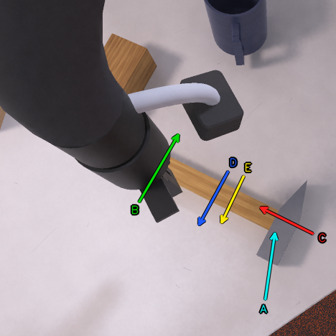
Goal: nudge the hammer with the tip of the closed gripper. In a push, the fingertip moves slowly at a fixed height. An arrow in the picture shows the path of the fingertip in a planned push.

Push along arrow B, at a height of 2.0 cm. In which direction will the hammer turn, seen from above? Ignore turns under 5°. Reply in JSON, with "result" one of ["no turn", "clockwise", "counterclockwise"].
{"result": "clockwise"}
